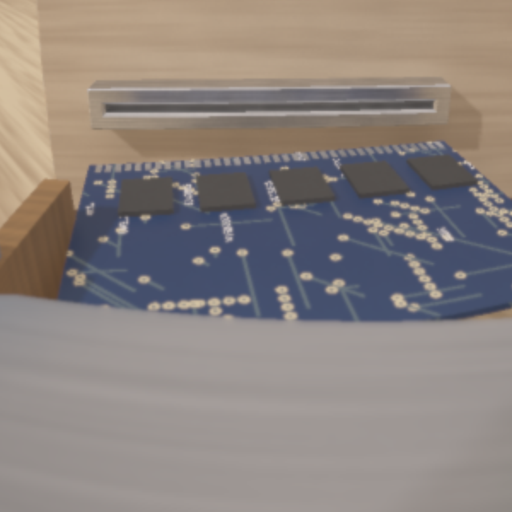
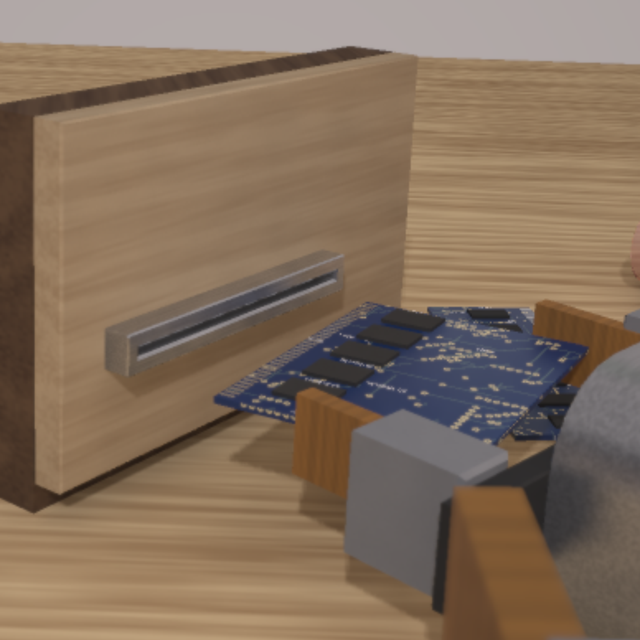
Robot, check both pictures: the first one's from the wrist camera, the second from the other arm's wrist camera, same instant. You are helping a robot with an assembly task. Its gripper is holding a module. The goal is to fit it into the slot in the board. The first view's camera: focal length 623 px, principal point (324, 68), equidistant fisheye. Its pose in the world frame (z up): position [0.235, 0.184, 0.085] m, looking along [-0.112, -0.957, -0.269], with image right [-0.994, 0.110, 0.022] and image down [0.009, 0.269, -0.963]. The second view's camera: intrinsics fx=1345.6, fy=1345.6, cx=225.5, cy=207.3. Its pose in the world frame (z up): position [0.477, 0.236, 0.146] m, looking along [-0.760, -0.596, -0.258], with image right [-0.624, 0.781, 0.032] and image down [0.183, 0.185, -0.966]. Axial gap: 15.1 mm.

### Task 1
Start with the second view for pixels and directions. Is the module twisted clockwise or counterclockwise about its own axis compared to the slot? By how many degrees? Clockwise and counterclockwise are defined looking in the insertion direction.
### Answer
0 deg
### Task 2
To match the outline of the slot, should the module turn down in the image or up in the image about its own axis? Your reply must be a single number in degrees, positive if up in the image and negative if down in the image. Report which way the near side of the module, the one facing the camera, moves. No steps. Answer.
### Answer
0
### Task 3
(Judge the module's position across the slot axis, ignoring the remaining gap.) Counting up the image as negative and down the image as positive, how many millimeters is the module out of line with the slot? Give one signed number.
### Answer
+5.0 mm
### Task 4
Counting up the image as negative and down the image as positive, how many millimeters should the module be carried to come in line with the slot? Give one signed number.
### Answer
-5.0 mm
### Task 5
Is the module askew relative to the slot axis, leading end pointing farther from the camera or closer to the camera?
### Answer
closer
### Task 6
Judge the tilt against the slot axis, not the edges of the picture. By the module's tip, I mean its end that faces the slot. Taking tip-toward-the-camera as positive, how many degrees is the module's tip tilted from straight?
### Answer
7 degrees
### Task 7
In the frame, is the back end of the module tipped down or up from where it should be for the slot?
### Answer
up
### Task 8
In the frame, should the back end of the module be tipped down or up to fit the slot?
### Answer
down
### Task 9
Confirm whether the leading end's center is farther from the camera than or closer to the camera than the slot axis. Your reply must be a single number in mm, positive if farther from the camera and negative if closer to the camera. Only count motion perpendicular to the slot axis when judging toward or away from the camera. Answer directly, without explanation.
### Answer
2.4
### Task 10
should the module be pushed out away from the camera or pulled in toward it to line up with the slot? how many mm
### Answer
pulled in toward the camera, 2.4 mm
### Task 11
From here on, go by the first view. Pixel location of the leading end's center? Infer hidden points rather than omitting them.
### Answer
(273, 157)
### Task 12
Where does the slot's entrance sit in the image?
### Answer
(270, 108)
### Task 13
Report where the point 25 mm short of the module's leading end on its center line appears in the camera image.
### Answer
(298, 213)
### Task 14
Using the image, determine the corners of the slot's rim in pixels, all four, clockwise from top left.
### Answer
(109, 105), (430, 101), (429, 109), (110, 114)
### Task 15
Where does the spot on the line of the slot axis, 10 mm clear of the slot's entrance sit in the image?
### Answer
(272, 124)
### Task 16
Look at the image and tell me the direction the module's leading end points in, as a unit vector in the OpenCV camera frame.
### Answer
[-0.24, -0.25, 0.94]
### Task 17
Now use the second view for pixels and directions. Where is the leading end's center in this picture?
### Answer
(297, 347)
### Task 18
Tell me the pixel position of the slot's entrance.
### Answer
(246, 310)
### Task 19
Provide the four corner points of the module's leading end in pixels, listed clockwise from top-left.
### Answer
(217, 393), (363, 303), (363, 309), (216, 400)
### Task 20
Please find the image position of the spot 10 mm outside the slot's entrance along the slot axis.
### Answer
(280, 320)
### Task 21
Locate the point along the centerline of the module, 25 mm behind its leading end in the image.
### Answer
(394, 369)
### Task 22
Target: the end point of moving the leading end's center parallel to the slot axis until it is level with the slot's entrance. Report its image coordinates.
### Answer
(246, 331)
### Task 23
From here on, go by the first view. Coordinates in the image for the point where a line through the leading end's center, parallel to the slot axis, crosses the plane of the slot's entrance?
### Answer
(271, 131)
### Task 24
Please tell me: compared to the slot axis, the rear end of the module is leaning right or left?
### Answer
right
